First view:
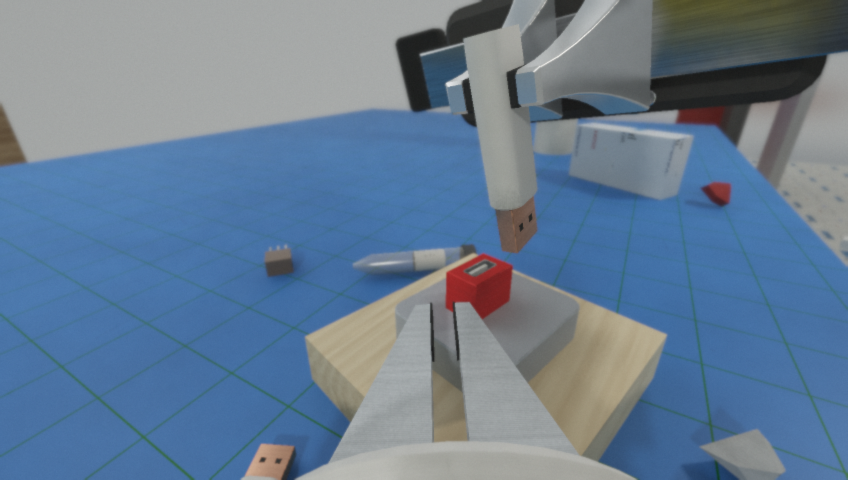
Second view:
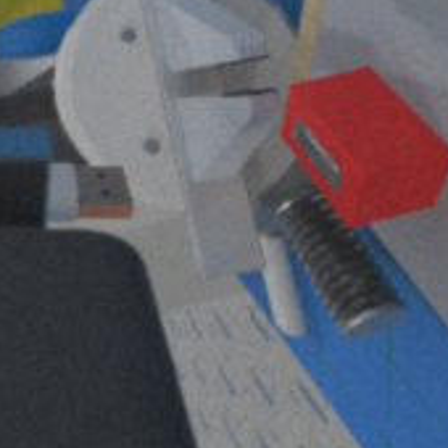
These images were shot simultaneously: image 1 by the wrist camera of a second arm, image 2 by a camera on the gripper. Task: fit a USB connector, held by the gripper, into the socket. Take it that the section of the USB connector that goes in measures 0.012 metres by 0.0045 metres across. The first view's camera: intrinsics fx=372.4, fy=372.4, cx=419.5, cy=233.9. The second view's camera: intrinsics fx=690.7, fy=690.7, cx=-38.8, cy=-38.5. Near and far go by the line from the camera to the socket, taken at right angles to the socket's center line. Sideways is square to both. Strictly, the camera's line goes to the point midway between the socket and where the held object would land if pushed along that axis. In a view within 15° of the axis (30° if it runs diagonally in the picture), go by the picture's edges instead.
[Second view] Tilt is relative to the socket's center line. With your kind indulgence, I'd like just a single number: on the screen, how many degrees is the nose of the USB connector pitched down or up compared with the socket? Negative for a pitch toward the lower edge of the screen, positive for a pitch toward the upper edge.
-12.9°

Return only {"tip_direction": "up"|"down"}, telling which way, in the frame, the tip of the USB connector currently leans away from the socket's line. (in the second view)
{"tip_direction": "down"}

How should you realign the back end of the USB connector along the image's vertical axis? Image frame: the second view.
Tilt it down

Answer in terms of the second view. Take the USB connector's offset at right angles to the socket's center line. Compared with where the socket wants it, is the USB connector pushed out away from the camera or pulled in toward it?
Pushed out
